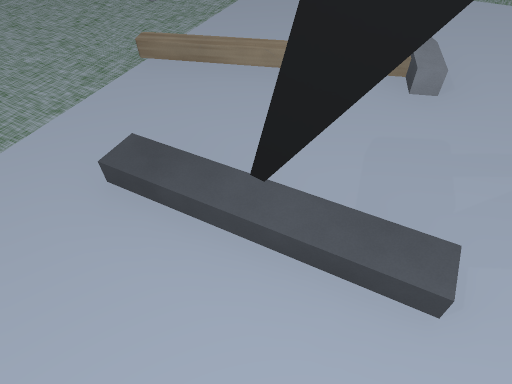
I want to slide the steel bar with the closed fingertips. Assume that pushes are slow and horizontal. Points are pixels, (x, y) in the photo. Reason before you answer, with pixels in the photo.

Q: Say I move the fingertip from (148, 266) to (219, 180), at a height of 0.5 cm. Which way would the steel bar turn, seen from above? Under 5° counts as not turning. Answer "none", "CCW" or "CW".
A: Center of mass: (257, 208)
Looking along the push, its line passes 2.9 cm left of the center of mass.
Pushing on the left turns it clockwise.
Answer: CW
